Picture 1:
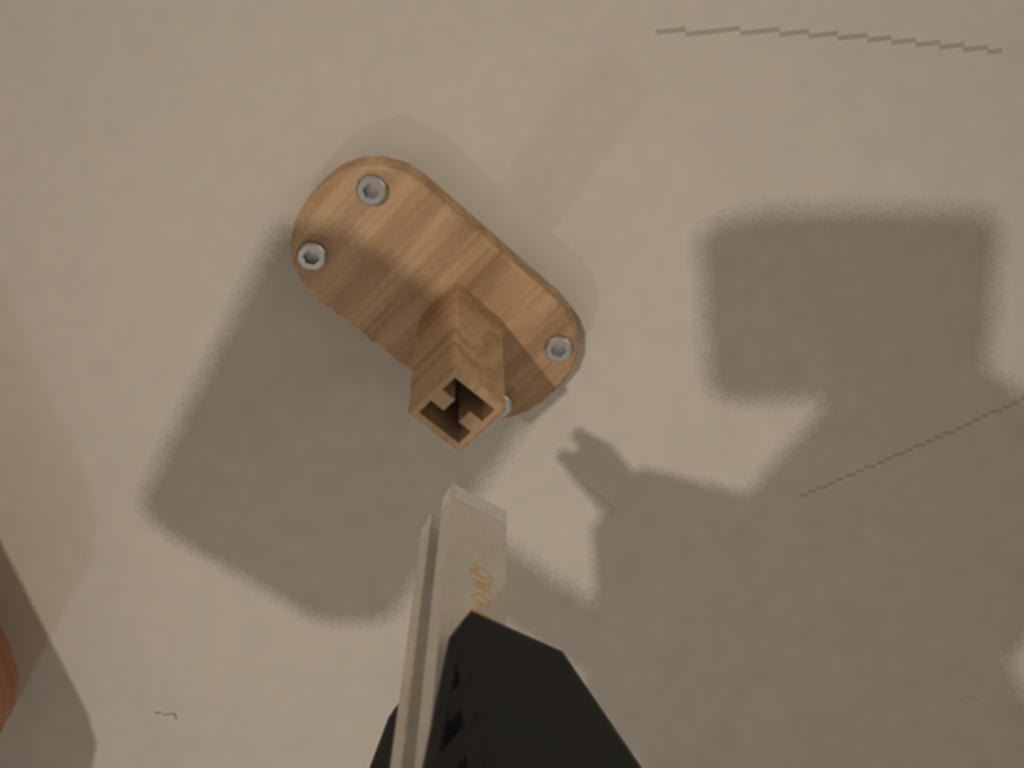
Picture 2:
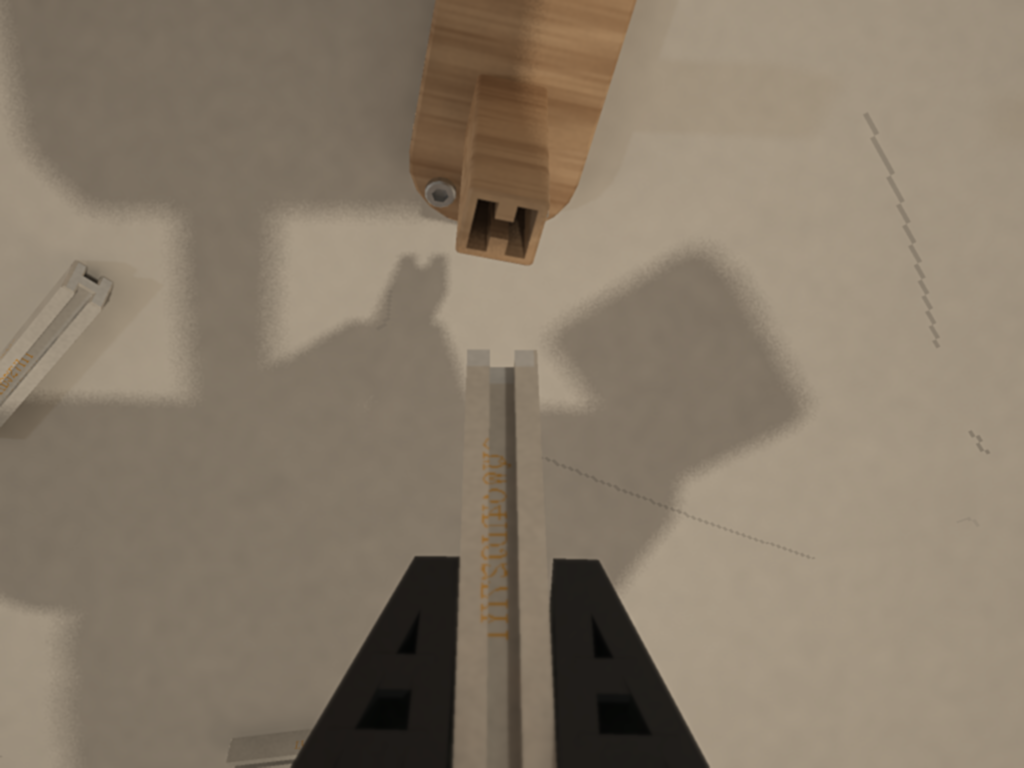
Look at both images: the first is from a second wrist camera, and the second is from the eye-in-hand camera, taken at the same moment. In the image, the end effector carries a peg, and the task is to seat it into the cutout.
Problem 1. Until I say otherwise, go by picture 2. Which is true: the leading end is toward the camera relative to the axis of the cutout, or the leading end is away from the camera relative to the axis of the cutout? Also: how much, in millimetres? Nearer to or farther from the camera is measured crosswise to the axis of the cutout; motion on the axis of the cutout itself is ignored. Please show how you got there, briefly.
Picture 2: leading end at [501, 374], cutout at [501, 229]
Picture 1: leading end at [464, 517], cutout at [456, 410]
Let g be the gap along the axis, d the offset away from picture 2's camera, and s the offset to the right in picture 2
s ≈ 0.5 mm
In picture 2 it looks 14.7 mm out along the axis: 0.58 g + 0.81 d = 14.7
In picture 1 it looks 1.2 mm across the axis (right is positive): 0.87 d + 0.49 s = 1.2
Solving: g = 23.8 mm, d = 1.1 mm
Final answer: Away, 1.1 mm

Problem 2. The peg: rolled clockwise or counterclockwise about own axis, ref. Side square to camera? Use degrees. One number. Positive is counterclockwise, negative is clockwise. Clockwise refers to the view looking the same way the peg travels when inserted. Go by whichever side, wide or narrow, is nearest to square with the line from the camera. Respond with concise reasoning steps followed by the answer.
Across its leading end, its midline runs from [467, 373] to [535, 374]
Square to the camera, that would run from [467, 374] to [535, 373]
So it's rolled about 1° clockwise
Final answer: -1

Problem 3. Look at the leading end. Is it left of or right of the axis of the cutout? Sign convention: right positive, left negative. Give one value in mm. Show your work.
Leading end at [501, 374], cutout at [501, 229]
Gap along the axis ≈ 23.7 mm
Pushed straight in, it lands at [506, 237]
Its miss has a component of 4.6 px right
Scale that way ≈ 8.38 px/mm
Offset = 4.6 / 8.38 = 0.5 mm
Final answer: +0.5

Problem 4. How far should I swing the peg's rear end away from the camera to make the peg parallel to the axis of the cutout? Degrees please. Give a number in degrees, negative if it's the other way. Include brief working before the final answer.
If it were straight, the peg would be seen about 44° from end-on
It's seen about 41° from end-on
Its rear end leans 44 - 41 = 3° toward the camera, so its leading end points away from the camera
Final answer: +3

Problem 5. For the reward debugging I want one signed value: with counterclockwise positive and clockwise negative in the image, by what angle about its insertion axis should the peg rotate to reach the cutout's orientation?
-12°

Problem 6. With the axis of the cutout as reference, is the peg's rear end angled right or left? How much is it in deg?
Right, 1°

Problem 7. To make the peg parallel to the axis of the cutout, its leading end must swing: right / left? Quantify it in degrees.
Right, 1°
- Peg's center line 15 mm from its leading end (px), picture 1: [458, 601]
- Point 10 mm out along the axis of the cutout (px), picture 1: [455, 451]
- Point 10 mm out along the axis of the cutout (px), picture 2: [499, 282]
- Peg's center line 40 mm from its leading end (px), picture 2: [503, 730]
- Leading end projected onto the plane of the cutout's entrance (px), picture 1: [465, 411]

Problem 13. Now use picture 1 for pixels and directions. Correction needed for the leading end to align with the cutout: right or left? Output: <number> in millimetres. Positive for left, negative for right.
+1.2

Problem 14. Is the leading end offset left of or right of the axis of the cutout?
Right

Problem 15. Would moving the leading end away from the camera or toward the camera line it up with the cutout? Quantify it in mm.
Toward, 0.1 mm
